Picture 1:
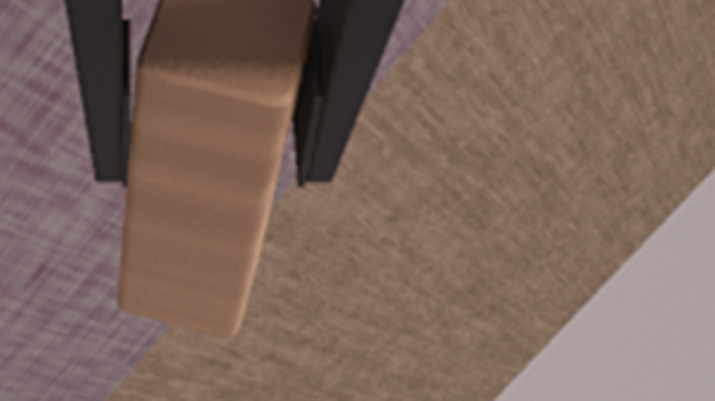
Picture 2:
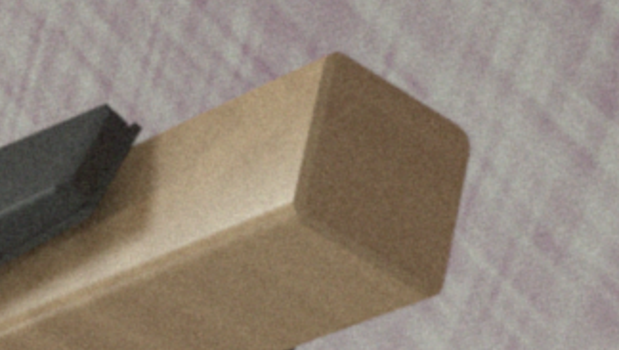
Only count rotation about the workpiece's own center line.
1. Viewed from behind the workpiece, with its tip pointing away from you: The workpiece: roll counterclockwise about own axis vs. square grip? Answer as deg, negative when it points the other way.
-16
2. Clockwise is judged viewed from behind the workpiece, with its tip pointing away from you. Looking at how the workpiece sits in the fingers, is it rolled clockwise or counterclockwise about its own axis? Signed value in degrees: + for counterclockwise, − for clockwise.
-16
